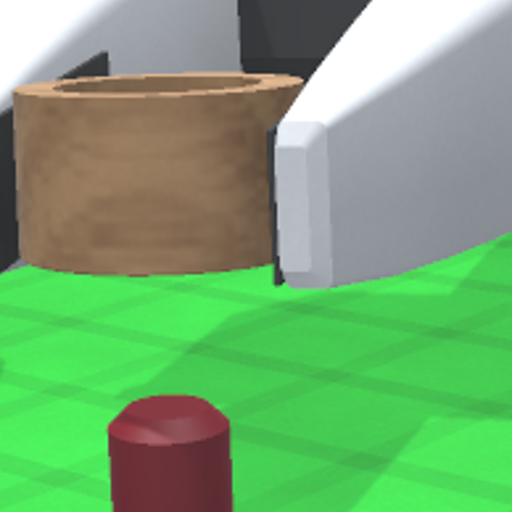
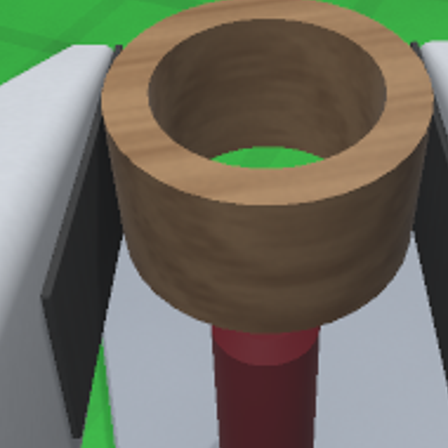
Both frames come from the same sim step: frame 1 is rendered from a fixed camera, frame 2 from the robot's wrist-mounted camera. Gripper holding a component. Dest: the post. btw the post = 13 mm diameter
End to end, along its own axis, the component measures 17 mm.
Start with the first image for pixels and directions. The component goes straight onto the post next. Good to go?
Not yet. Swing the component's top 4° closer to the camera, pivoting on its bottom. Then slide it straight on.
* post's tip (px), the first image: (167, 406)
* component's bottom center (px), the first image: (161, 252)
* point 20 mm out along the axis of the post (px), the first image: (158, 219)
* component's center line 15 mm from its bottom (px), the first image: (158, 106)
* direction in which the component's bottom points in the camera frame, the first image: [0.04, 0.97, 0.26]
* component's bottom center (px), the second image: (267, 216)
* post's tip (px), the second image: (265, 309)
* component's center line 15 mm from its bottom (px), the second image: (267, 104)
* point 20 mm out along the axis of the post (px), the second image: (264, 180)
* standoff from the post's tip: 16.2 mm
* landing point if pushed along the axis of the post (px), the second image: (268, 319)
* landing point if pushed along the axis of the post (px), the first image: (169, 402)
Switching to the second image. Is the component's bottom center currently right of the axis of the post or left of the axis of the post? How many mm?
right, 0.3 mm
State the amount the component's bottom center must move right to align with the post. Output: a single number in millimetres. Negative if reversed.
-0.3
